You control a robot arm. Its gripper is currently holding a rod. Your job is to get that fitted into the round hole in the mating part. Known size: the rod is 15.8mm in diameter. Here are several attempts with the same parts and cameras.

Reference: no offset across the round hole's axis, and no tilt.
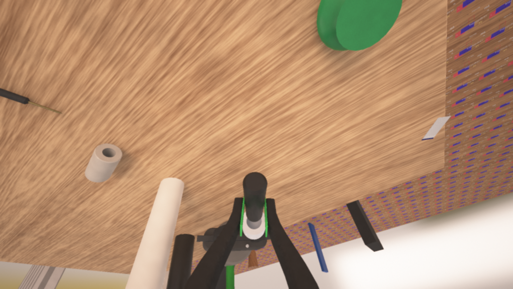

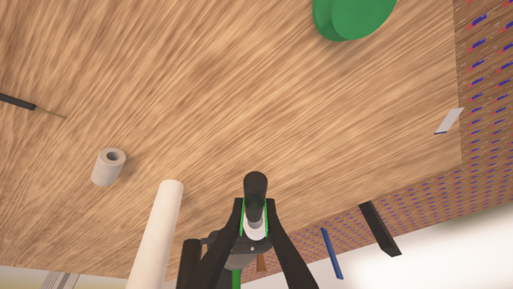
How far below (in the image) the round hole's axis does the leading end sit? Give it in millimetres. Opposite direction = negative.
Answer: 0
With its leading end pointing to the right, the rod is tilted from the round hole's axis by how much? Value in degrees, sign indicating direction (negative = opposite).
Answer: -4
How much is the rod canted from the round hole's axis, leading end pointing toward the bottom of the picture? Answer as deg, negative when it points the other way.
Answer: -1
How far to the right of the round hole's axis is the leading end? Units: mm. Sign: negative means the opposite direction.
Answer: 0
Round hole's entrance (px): (255, 220)
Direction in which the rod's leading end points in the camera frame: [-0.02, 0.58, 0.82]

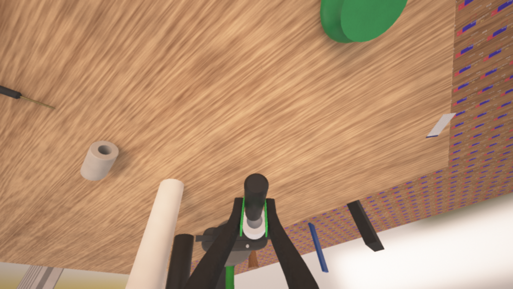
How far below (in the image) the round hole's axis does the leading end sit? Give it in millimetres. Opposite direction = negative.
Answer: -2
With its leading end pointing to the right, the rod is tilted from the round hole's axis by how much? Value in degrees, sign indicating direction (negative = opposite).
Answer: -1
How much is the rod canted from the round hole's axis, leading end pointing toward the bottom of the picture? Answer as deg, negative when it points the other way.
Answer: -2
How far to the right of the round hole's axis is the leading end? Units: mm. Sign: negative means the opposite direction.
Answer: -1
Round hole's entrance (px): (254, 220)
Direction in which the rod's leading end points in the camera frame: [-0.04, 0.54, 0.84]

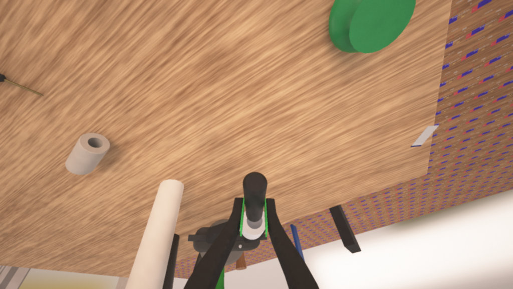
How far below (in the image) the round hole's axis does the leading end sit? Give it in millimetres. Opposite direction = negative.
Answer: -1
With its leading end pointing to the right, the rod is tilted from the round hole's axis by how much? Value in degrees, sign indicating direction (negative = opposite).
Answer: 5
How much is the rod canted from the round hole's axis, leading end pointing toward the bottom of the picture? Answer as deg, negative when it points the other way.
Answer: 0
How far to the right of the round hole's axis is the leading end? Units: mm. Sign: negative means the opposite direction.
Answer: -3
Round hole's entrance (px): (254, 220)
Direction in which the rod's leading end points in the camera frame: [-0.01, 0.56, 0.83]

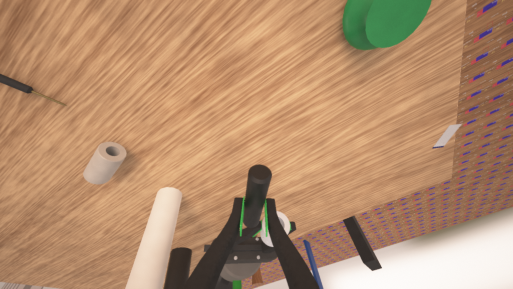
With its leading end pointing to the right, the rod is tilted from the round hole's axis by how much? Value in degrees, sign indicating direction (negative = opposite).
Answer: -1
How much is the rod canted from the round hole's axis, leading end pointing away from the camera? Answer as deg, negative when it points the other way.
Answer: -6
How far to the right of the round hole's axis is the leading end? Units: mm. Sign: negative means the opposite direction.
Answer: -24
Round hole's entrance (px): (276, 224)
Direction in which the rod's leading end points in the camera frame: [-0.10, 0.69, 0.71]

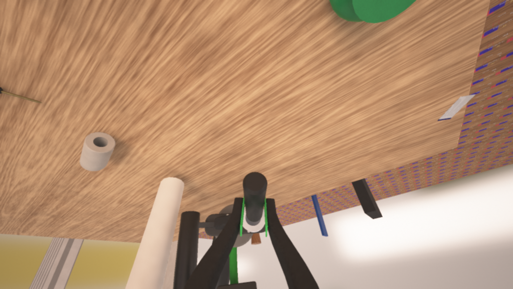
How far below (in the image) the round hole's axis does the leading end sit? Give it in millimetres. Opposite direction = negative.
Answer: -1
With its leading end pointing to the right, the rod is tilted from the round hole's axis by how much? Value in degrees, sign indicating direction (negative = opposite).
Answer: -1
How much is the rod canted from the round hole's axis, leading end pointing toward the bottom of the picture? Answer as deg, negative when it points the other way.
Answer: 9
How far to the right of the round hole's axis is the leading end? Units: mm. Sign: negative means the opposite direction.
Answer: 1
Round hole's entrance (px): (253, 217)
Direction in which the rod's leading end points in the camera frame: [-0.01, 0.56, 0.83]

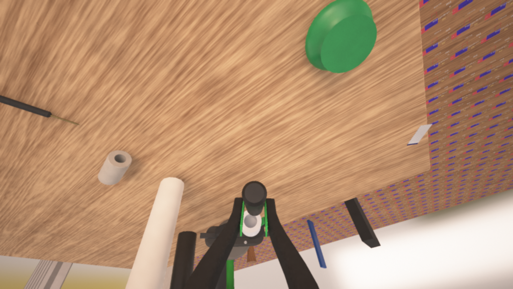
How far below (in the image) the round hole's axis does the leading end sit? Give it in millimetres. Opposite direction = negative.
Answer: 1
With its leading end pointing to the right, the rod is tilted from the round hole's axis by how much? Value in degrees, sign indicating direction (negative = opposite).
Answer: 1
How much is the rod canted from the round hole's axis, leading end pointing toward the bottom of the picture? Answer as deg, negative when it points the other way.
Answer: -9
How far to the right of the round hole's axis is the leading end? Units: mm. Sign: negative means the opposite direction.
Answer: 5
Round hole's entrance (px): (250, 220)
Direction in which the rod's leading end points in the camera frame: [0.00, 0.42, 0.91]

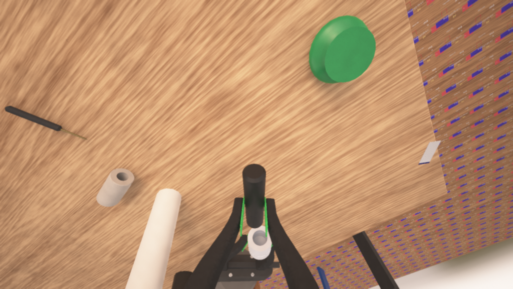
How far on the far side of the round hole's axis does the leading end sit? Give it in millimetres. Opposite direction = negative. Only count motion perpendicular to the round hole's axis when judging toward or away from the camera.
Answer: -1
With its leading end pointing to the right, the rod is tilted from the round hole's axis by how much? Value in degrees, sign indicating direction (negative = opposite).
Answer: 0
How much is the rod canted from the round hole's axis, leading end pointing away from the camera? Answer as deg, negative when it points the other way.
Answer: 0
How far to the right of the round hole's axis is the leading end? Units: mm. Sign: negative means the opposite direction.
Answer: -5
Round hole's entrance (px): (259, 237)
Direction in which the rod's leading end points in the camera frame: [0.00, 0.71, 0.71]
